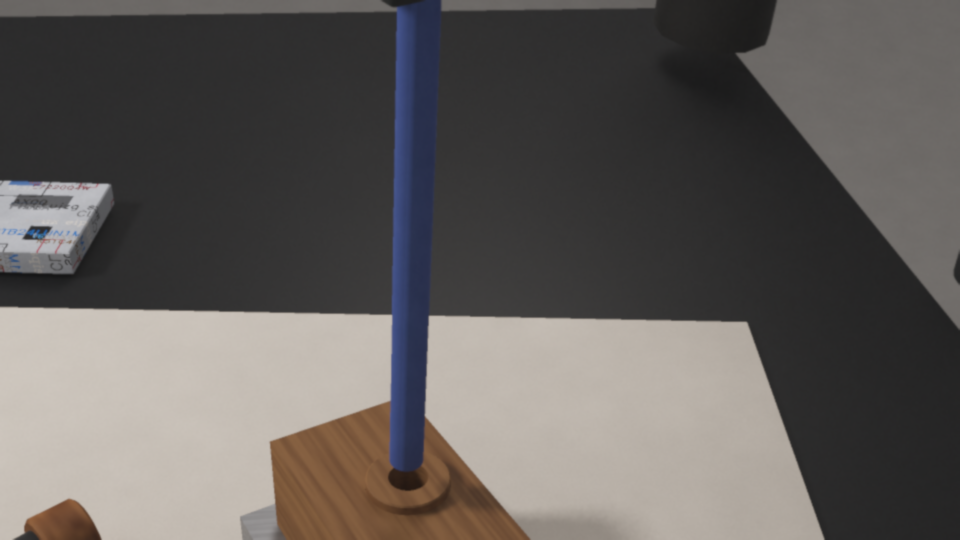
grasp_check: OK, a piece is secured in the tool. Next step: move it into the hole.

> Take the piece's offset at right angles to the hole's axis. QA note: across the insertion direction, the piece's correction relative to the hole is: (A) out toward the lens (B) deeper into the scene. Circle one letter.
B

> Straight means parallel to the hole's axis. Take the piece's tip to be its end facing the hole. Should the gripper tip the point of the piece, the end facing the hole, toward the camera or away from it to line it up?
Toward the camera

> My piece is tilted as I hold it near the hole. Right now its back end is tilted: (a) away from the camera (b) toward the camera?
b
